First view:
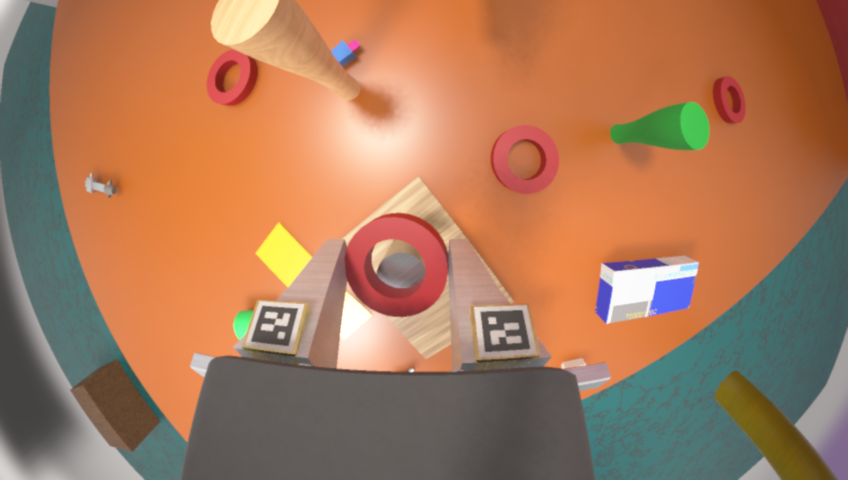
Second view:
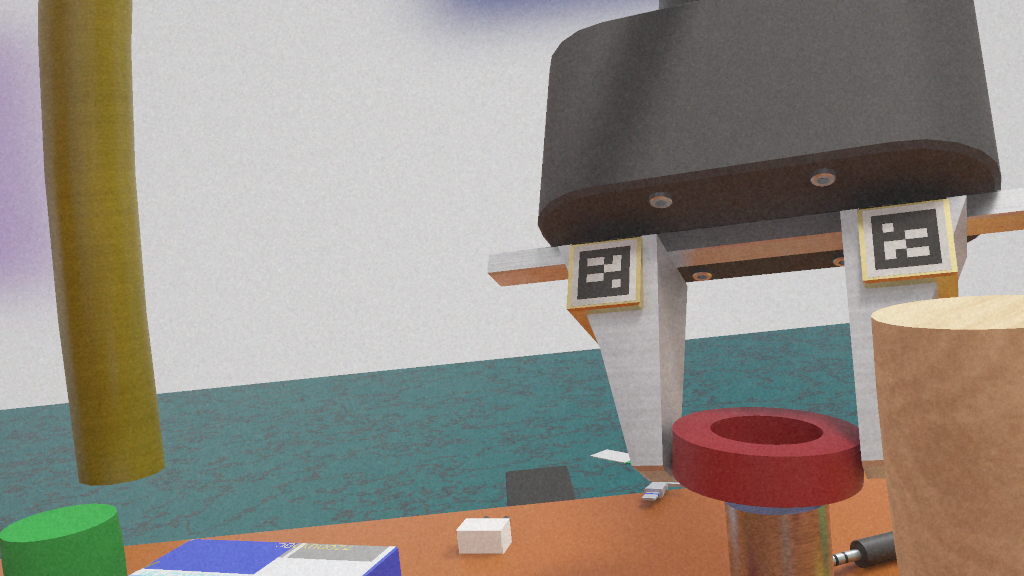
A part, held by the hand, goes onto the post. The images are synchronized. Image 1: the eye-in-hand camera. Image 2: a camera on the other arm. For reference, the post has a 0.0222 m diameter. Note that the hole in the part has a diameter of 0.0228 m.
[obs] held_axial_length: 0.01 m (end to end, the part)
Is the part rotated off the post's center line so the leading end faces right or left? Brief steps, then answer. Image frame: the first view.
Leading end at (399, 261)
10 mm back along its center line: (394, 269)
If it were straight, that would be at (396, 269)
The difference has a component of 1.9 px left
At about 2.77 px/mm, that's 1.9 / 2.77 = 0.7 mm
Its rear end leans asin(0.7 / 10) = 4° that way, so its leading end points right
So: Right
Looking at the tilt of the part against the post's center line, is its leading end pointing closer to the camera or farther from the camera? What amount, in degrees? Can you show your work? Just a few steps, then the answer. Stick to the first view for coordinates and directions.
If it were straight, the part would be seen about 19° from end-on
It's seen about 22° from end-on
Its rear end leans 22 - 19 = 3° farther from the camera, so its leading end points closer to the camera
So: Closer, 3°
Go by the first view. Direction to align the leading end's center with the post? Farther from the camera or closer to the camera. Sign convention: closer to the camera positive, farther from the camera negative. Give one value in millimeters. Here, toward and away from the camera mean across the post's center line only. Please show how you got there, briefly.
The first view: leading end at (399, 261), post at (401, 277)
The second view: leading end at (765, 476), post at (775, 497)
Let g be the gap along the axis, d the offset away from the first view's camera, and s the offset to the right in the first view
s ≈ -3.0 mm
In the first view it looks -5.8 mm out along the axis: 0.37 g + 0.93 d + 0.03 s = -5.8
In the second view it looks 4.3 mm out along the axis: 0.95 g + 0.29 d + 0.15 s = 4.3
Solving: g = 7.8 mm, d = -9.3 mm
So: -9.3
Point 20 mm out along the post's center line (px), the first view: (395, 296)
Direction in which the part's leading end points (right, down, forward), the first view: [0.12, -0.25, 0.96]
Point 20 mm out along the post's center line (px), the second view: (768, 408)
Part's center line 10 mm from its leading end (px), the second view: (765, 430)
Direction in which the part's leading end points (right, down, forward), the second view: [0.02, 0.99, 0.12]
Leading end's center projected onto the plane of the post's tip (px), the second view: (768, 512)
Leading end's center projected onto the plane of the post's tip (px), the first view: (401, 255)
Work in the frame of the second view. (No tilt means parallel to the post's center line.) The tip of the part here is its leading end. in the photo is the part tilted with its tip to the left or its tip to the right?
left
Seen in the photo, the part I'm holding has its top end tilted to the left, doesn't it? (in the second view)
No
